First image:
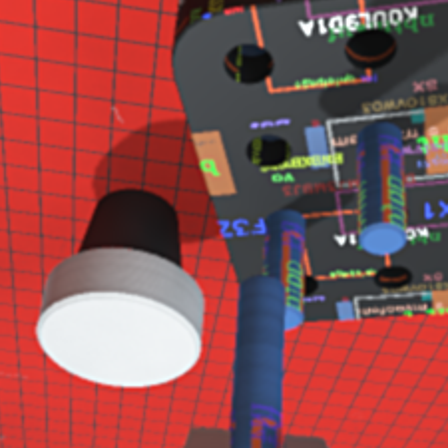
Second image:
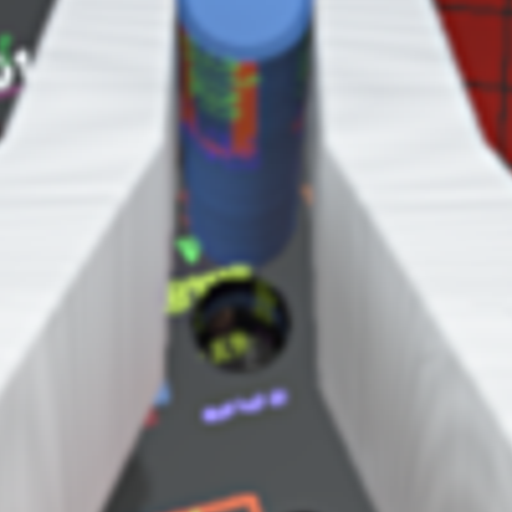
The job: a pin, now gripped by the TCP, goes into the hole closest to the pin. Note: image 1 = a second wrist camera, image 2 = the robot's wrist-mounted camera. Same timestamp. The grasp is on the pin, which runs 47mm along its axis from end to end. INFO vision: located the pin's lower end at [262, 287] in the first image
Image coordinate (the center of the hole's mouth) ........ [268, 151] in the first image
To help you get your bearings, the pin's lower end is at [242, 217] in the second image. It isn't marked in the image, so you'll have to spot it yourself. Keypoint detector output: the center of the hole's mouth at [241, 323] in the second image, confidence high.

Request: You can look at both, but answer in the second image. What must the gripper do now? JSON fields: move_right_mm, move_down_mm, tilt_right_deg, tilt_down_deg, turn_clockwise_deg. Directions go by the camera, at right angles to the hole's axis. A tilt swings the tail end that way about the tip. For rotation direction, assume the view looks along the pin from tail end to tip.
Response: {"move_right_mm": 0.0, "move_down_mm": 0.1, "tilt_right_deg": 0, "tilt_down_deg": 0, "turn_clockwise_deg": 0}
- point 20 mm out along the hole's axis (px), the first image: [264, 233]
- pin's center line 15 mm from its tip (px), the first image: [258, 360]
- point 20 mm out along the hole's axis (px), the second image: [241, 261]
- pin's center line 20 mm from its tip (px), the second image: [243, 134]
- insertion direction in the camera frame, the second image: [0.01, 0.47, 0.88]
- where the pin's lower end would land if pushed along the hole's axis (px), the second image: [241, 321]
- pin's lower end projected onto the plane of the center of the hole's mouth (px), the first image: [268, 152]
